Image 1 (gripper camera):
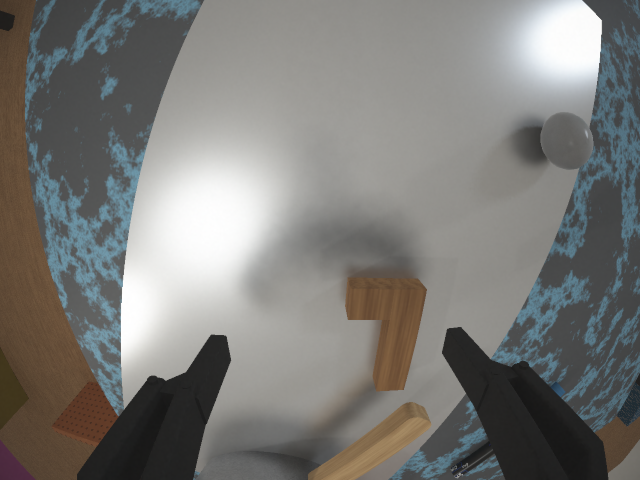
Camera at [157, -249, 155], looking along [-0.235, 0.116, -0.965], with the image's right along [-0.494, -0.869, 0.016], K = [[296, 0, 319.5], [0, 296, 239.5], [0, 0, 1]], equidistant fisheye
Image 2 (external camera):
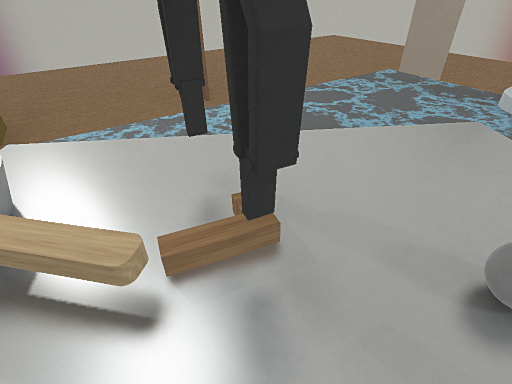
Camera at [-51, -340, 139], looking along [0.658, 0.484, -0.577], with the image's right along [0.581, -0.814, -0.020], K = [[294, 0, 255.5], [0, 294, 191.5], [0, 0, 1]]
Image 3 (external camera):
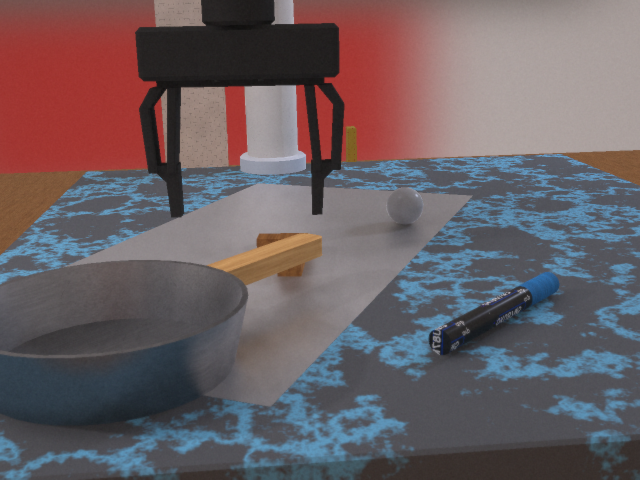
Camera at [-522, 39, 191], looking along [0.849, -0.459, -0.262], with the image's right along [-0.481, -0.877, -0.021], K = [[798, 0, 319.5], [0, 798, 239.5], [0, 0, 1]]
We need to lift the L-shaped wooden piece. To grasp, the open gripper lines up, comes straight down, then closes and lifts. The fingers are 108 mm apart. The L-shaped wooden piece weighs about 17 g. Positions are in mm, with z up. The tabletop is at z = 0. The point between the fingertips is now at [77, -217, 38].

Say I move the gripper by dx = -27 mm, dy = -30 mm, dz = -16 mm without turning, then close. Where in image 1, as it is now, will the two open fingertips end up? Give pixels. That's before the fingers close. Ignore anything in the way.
[310, 347] and [489, 332]

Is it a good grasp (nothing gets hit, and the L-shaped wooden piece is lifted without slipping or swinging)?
No.

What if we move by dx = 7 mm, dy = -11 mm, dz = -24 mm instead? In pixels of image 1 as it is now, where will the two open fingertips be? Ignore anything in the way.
[247, 305] and [441, 300]
